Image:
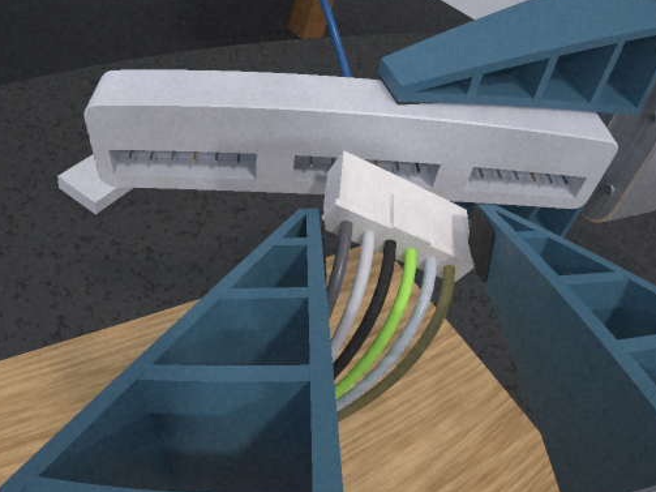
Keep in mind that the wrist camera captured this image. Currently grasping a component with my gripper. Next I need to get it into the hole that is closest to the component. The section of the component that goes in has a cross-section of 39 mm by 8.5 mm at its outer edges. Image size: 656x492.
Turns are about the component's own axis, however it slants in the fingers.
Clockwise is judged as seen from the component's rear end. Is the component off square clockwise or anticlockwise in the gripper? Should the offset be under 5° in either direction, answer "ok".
Clockwise
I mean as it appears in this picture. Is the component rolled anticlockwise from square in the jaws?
No
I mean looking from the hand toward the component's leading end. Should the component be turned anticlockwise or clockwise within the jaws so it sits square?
Anticlockwise
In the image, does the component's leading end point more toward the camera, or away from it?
Away
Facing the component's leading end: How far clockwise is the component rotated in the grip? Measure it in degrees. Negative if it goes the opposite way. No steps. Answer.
-27
